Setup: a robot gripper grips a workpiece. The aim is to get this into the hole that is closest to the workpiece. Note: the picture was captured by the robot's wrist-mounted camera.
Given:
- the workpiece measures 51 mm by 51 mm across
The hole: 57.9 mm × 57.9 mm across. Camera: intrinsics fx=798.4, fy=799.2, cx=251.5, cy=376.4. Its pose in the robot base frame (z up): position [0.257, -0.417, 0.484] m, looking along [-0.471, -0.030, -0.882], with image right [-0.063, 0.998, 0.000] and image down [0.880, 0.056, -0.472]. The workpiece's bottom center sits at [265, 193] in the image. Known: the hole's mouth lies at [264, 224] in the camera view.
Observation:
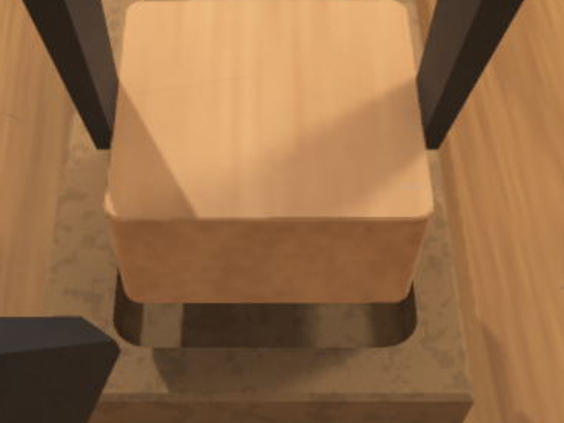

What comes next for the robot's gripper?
It's lined up and straight, so slide it straight in.
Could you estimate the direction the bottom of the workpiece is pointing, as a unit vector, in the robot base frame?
[0.00, 0.00, -1.00]
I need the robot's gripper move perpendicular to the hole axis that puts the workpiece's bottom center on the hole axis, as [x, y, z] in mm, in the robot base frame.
[-0.2, -0.2, 0.0]
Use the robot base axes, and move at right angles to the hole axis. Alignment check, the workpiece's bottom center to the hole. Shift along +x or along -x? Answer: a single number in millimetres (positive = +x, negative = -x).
0
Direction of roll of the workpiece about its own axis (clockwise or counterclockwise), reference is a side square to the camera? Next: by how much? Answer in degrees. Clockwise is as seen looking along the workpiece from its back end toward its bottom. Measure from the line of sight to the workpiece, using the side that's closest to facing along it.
Counterclockwise, 1°
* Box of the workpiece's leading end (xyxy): [123, 98, 410, 304]
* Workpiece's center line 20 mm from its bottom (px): [267, 113]
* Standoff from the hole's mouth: 10 mm
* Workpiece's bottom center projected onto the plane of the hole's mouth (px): [265, 225]
